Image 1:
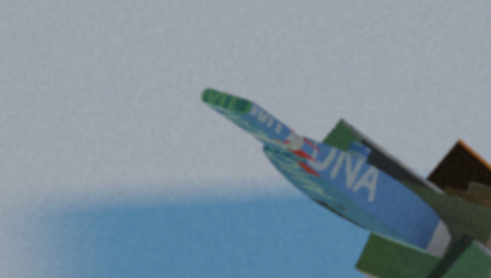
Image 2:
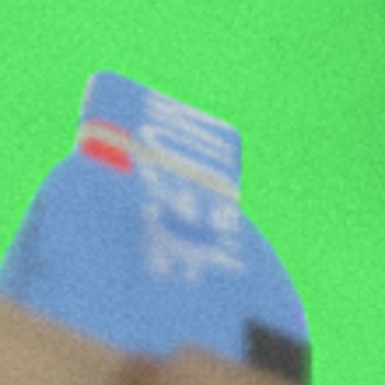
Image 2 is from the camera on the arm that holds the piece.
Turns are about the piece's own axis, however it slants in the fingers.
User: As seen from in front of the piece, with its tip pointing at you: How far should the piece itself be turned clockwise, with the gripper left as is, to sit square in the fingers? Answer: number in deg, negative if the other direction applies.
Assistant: 19.7
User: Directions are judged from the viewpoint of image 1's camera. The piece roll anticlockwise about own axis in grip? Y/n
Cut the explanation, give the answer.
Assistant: yes
